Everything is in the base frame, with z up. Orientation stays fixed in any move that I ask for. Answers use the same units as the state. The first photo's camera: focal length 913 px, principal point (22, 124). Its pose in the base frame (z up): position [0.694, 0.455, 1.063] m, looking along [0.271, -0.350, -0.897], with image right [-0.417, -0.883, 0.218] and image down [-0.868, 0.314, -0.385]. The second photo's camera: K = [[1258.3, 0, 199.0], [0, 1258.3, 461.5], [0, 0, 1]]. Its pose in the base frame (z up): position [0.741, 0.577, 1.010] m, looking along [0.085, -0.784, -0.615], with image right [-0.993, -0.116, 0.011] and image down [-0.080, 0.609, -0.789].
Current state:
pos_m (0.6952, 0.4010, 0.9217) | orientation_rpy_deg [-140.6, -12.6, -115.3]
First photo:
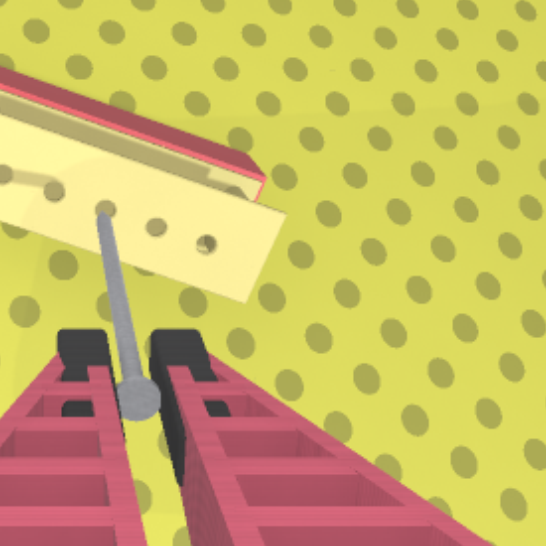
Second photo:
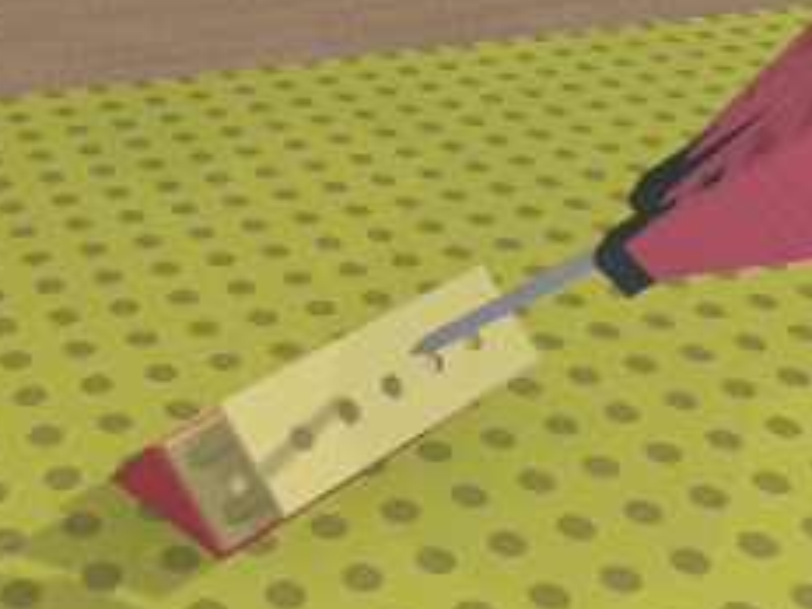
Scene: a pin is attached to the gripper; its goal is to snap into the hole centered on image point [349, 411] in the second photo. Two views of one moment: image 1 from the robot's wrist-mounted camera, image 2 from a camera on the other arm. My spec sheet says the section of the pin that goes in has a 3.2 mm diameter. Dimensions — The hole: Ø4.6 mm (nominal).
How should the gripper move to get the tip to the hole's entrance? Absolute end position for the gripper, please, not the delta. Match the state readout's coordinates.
(0.7052, 0.4048, 0.9106)
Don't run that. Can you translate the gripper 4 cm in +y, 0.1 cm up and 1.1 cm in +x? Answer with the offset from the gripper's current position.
(0.0110, 0.0400, 0.0010)
